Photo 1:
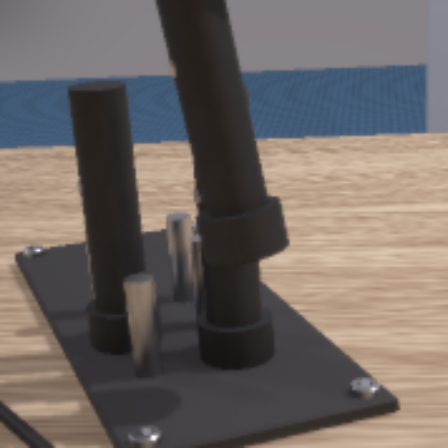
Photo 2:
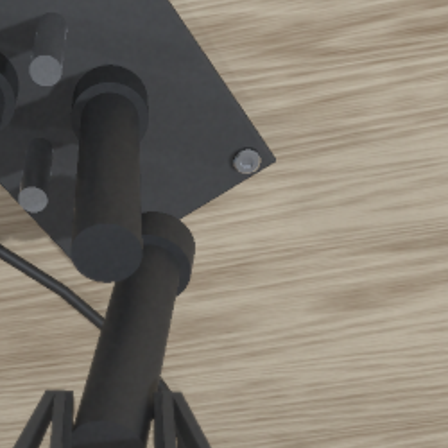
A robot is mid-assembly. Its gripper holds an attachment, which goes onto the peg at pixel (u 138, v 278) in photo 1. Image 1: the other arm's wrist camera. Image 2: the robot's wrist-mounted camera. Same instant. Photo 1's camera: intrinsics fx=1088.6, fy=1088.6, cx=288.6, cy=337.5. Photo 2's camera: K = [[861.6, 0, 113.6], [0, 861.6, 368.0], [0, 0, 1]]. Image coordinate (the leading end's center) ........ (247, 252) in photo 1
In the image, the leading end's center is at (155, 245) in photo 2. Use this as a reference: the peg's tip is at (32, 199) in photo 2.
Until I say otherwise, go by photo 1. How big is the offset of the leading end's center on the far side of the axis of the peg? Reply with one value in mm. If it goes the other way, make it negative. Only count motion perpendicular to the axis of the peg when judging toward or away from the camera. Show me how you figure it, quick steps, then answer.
Photo 1: leading end at (247, 252), peg at (138, 278)
Photo 2: leading end at (155, 245), peg at (32, 199)
Let g be the gap along the axis, d the offset away from photo 1's camera, and s the offset to the right in photo 1
s ≈ 23.8 mm
In photo 1 it looks 3.1 mm out along the axis: 0.95 g + 0.33 d - 0.02 s = 3.1
In photo 2 it looks 5.4 mm out along the axis: 0.53 g - 0.72 d - 0.45 s = 5.4
Solving: g = 9.2 mm, d = -15.6 mm
Answer: -15.6
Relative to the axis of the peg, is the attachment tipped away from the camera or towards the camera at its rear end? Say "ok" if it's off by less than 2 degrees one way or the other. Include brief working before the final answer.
If it were straight, the attachment would be seen about 72° from end-on
It's seen about 76° from end-on
Its rear end leans 76 - 72 = 4° away from the camera, so its leading end points towards the camera
Answer: Away
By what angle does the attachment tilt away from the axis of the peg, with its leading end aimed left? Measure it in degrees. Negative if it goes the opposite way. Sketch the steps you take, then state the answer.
Leading end at (247, 252)
30 mm back along its center line: (215, 109)
If it were straight, that would be at (237, 107)
The difference has a component of 22.0 px left
At about 5.05 px/mm, that's 22.0 / 5.05 = 4.4 mm
Its rear end leans asin(4.4 / 30) = 8° that way, so its leading end points right
Answer: -8
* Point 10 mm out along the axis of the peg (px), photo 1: (134, 235)
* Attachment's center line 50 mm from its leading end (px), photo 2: (119, 397)
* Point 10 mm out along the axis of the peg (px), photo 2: (29, 224)
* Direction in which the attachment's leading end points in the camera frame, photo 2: [0.17, -0.66, 0.73]
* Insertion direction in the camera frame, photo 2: [0.01, -0.68, 0.74]
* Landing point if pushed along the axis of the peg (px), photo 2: (154, 222)
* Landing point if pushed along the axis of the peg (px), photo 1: (250, 293)
